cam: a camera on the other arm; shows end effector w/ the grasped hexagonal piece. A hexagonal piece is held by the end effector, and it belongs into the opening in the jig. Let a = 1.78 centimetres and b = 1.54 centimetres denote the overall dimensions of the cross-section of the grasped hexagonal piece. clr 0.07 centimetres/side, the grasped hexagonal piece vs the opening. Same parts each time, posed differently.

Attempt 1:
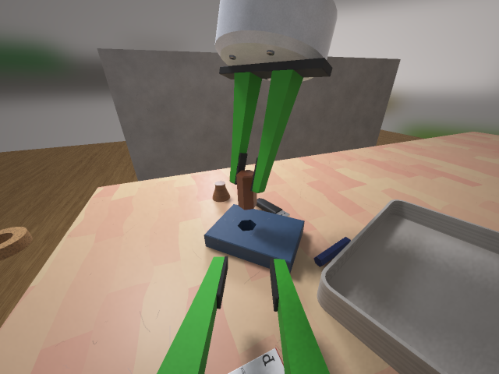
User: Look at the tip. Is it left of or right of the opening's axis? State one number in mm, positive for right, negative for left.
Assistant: 1.2

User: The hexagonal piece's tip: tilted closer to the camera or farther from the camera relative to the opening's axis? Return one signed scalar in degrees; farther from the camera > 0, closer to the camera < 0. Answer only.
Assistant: 0

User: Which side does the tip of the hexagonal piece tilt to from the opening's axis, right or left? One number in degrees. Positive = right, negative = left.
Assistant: 1

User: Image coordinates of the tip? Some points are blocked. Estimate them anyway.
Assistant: (247, 205)

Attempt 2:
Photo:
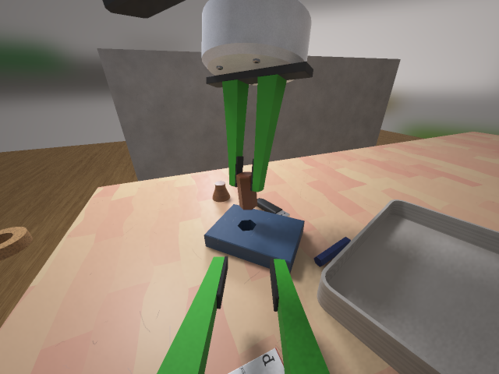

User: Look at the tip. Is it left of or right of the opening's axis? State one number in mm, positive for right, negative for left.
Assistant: 2.1

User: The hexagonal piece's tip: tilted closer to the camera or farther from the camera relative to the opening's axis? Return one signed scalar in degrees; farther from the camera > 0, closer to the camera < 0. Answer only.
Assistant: -5

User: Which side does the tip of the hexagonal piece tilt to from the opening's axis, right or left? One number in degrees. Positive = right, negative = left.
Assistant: 4

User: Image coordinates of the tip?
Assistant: (248, 206)

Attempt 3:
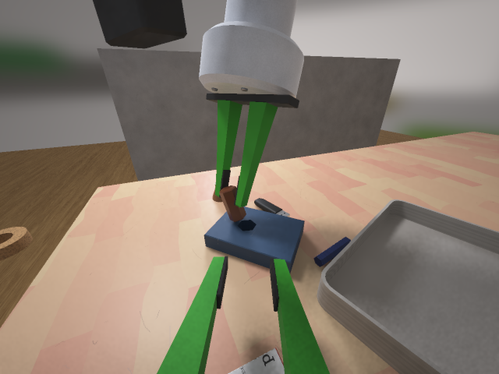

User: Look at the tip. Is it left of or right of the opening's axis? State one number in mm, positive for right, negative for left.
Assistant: -8.1

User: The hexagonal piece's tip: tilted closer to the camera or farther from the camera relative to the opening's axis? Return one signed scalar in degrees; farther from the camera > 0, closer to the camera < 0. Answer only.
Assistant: -10

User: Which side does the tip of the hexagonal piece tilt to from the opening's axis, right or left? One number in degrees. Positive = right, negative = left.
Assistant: 17

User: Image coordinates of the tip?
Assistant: (238, 217)

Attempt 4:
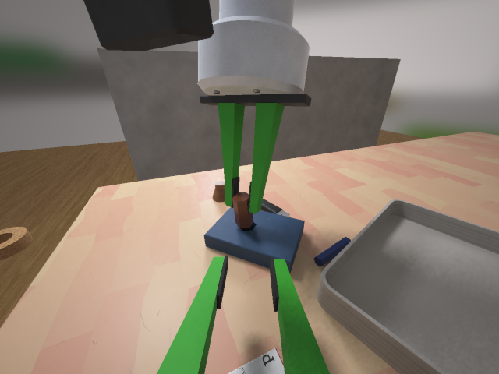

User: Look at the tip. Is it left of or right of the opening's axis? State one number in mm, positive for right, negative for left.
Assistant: -2.1

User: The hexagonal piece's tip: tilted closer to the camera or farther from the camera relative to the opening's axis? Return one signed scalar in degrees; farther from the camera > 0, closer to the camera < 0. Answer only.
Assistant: 6

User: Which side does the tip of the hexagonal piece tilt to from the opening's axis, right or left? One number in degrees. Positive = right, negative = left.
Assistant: 3

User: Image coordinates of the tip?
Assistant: (244, 223)

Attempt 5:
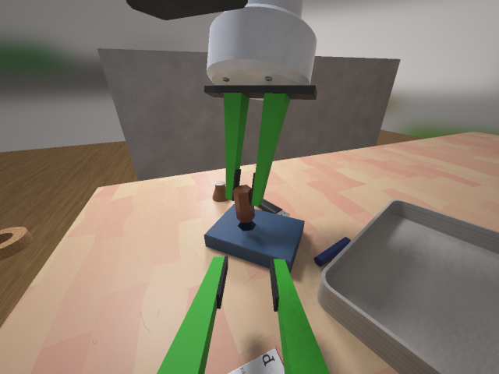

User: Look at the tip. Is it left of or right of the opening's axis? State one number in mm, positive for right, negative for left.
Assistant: -0.7

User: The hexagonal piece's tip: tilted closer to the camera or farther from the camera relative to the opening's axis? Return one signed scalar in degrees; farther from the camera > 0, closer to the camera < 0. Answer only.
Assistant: 4

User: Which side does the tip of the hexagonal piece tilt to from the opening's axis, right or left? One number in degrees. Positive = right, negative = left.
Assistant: 4

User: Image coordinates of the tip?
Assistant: (246, 218)

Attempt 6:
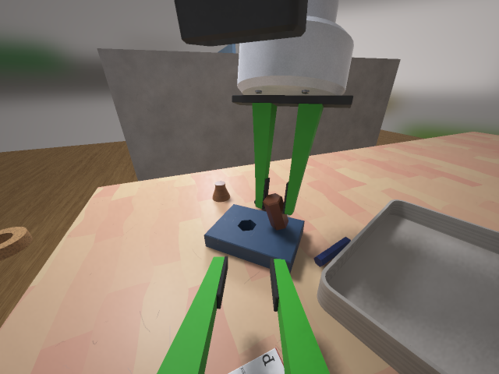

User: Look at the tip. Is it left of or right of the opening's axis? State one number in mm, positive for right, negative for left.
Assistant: 33.0

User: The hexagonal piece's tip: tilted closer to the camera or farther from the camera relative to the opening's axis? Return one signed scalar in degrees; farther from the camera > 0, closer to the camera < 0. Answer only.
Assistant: 7

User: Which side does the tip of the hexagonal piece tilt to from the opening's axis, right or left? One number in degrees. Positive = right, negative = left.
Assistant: 16

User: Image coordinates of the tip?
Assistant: (280, 224)

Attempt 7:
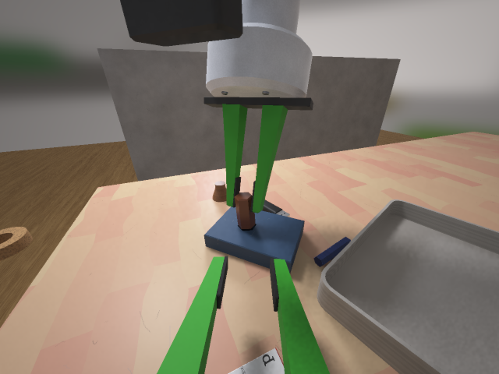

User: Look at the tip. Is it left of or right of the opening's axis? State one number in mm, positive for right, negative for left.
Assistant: -0.2

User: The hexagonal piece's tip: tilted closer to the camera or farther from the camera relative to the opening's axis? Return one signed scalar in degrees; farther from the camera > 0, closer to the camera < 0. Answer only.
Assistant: -1

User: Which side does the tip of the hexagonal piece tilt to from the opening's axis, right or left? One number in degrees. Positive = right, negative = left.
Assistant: 4

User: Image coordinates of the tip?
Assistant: (246, 224)
